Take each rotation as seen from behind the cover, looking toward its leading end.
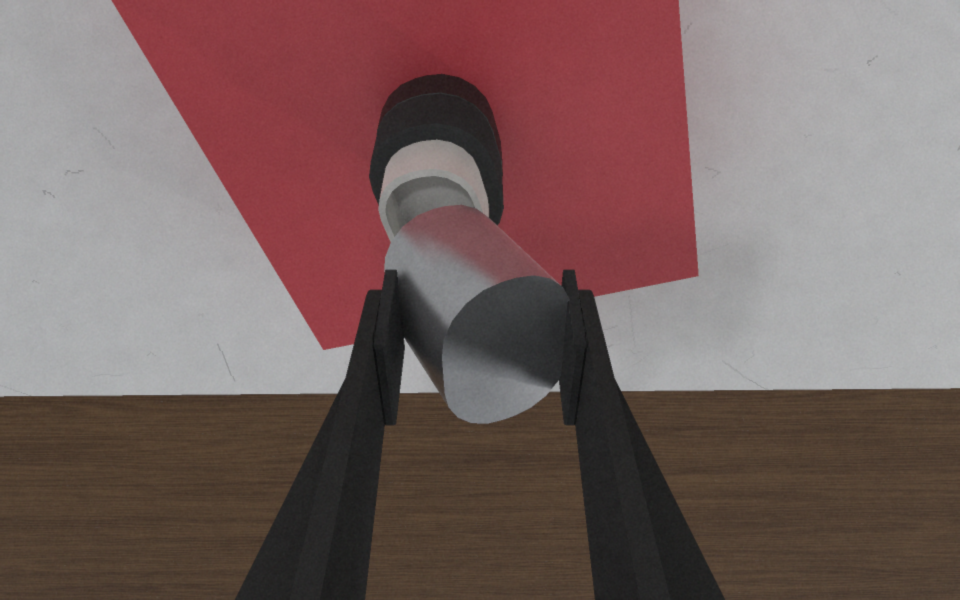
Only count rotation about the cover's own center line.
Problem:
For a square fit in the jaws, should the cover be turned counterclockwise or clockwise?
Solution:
clockwise
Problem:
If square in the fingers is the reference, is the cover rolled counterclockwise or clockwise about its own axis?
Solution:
counterclockwise
